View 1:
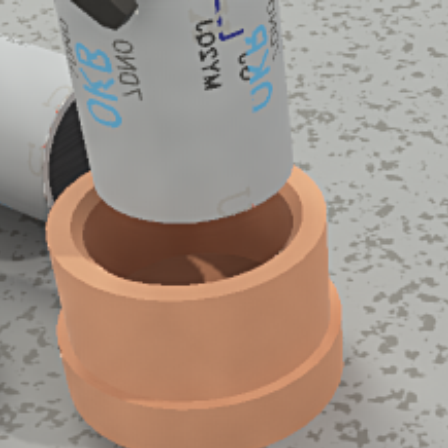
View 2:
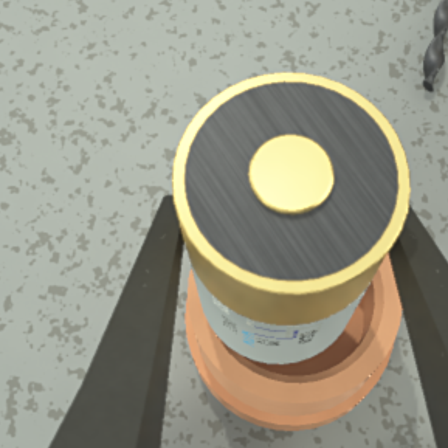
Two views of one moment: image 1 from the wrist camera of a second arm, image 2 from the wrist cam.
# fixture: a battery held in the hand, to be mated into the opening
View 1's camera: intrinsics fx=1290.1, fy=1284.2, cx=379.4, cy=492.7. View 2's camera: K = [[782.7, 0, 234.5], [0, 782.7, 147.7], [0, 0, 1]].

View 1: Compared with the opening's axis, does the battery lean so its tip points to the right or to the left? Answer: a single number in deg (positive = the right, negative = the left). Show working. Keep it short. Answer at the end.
Tip at [194, 169]
20 mm back along its center line: [176, 55]
If it were straight, that would be at [180, 56]
The difference has a component of 3.7 px to the left
At about 6.53 px/mm, that's 3.7 / 6.53 = 0.6 mm
Its top leans asin(0.6 / 20) = 2° that way, so its tip points to the right
=> +2
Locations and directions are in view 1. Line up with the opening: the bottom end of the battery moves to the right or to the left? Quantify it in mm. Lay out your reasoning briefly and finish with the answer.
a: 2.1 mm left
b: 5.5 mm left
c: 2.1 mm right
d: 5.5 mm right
Tip at [194, 169], opening at [187, 216]
Gap along the axis ≈ 6.6 mm
Pushed straight in, it lands at [198, 203]
Its miss has a component of 12.7 px to the right
Scale that way ≈ 6.0 px/mm
Offset = 12.7 / 6.0 = 2.1 mm
=> a
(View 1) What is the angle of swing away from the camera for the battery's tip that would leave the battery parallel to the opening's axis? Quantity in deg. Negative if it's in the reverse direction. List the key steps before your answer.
If it were straight, the battery would be seen about 59° from end-on
It's seen about 60° from end-on
Its top leans 60 - 59 = 1° further from the camera, so its tip points nearer to the camera
=> +1
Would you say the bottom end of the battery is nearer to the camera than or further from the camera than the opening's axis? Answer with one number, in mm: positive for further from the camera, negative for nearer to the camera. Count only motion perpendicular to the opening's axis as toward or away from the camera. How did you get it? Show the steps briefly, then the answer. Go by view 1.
View 1: tip at [194, 169], opening at [187, 216]
View 2: tip at [277, 283], opening at [294, 291]
Let g be the gap along the axis, d the offset away from view 1's camera, and s the offset to the right in view 1
s ≈ 2.1 mm
In view 1 it looks 7.3 mm out along the axis: 0.84 g + 0.55 d = 7.3
In view 2 it looks 0.9 mm out along the axis: 0.27 g - 0.7 d + 0.66 s = 0.9
Solving: g = 6.6 mm, d = 3.2 mm
=> +3.2
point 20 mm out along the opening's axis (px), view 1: [172, 107]
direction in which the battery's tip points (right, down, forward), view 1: [0.04, 0.71, 0.70]
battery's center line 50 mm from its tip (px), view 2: [287, 202]
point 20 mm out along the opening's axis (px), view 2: [299, 263]
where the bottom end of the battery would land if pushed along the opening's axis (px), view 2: [276, 292]
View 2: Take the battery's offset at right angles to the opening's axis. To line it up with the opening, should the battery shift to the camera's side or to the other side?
the other side
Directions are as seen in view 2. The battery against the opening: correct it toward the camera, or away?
away
